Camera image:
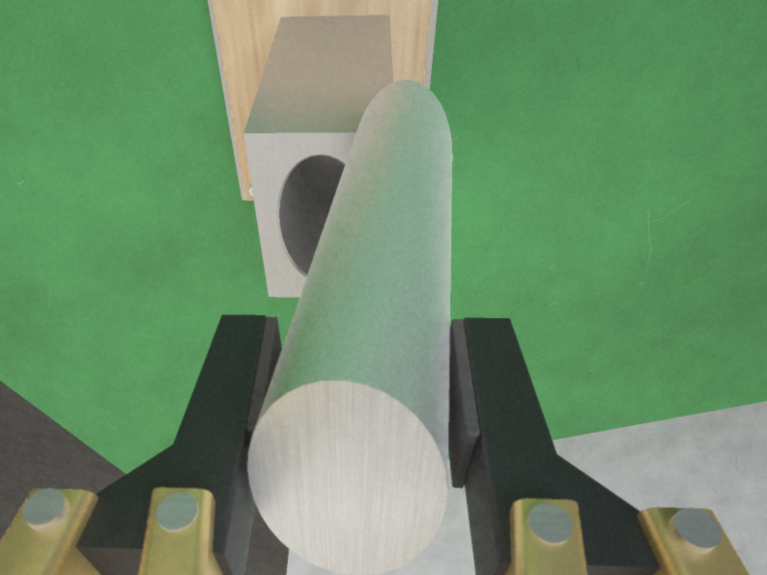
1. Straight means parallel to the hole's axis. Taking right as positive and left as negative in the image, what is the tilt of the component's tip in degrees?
6°
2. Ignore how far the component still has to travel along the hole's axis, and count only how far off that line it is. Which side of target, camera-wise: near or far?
Near.
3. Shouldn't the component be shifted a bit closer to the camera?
No
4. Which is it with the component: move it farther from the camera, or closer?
Move it farther from the camera, 19.3 mm.
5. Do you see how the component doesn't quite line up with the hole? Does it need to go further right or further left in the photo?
It needs to go further left.
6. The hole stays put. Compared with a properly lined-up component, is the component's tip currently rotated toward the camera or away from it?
The tip is rotated 6° away from the camera.
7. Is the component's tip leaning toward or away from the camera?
It's leaning away from the camera.
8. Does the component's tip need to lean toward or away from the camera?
It needs to lean toward the camera.
